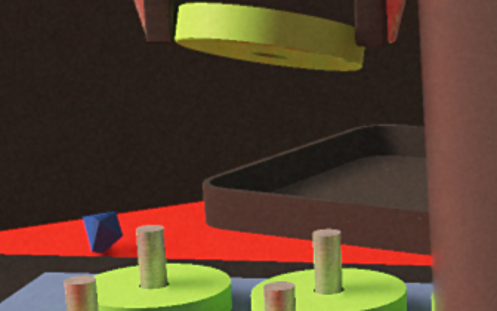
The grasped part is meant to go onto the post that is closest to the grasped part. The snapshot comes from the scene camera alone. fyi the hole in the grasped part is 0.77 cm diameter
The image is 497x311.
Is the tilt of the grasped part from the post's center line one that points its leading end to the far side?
No

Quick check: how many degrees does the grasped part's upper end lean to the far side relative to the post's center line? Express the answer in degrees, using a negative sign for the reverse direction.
13.3

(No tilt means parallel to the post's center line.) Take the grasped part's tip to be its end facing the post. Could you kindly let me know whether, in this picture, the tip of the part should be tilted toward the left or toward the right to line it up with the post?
The tip should be tilted toward the right.

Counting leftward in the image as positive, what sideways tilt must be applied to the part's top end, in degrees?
10.0°

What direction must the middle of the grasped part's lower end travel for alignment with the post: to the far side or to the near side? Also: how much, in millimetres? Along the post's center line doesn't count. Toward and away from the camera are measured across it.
0.8 mm to the far side

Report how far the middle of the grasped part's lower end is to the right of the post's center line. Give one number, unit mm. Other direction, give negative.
0.4
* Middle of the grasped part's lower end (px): (269, 55)
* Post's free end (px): (278, 286)
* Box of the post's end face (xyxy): [263, 281, 294, 290]
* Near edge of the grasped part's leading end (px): (272, 46)
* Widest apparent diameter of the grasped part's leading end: 188 px
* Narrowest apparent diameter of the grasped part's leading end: 18 px
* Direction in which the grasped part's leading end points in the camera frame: [-0.13, 0.99, 0.04]
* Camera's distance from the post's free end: 32.3 cm
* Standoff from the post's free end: 50.2 mm
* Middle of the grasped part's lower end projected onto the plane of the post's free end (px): (280, 287)
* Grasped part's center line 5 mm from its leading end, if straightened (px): (268, 31)
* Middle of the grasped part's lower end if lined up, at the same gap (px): (267, 55)
